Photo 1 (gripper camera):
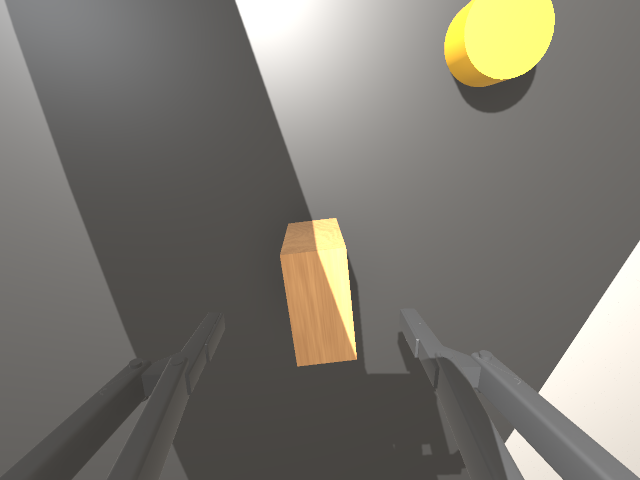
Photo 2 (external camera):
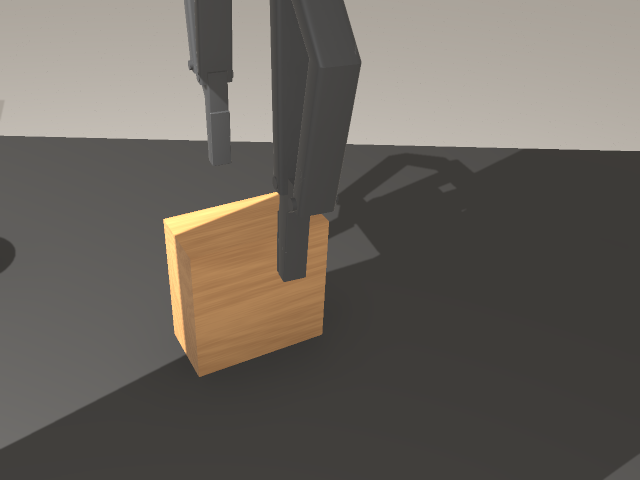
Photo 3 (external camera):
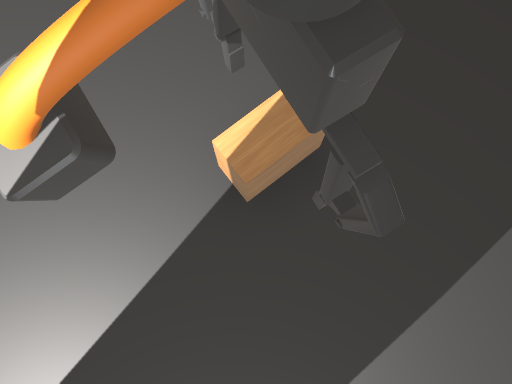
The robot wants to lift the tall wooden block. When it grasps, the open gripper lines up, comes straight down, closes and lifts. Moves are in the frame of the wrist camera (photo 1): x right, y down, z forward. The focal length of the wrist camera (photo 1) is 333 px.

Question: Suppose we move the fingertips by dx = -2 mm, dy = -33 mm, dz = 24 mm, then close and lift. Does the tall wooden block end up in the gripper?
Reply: Yes.
